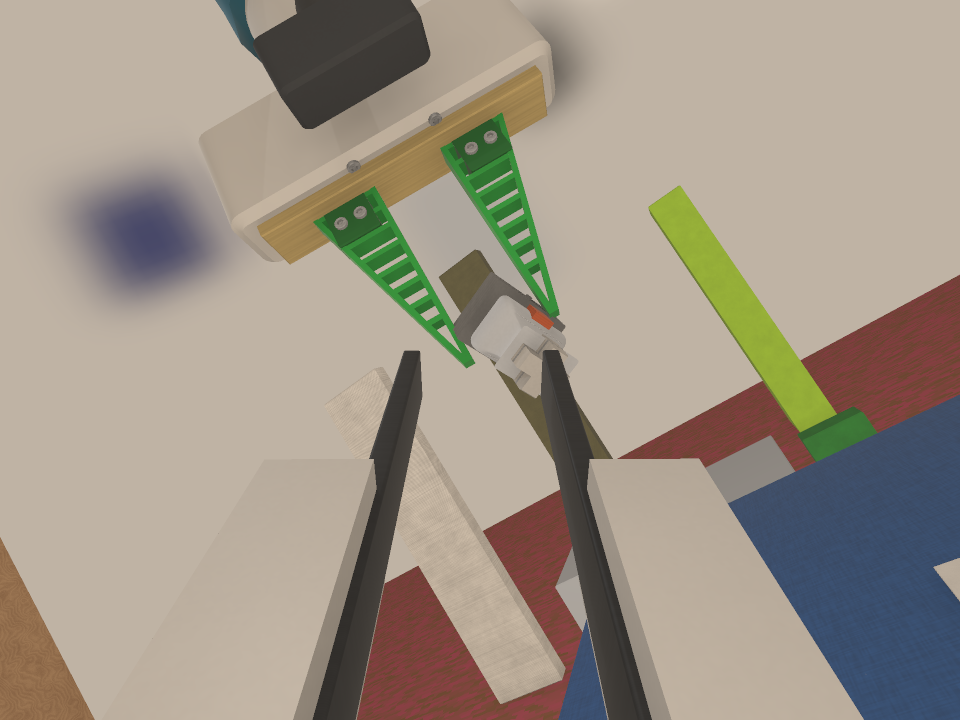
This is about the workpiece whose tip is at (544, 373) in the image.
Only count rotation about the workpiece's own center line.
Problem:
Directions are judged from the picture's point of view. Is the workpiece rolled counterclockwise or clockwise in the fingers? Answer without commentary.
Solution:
counterclockwise
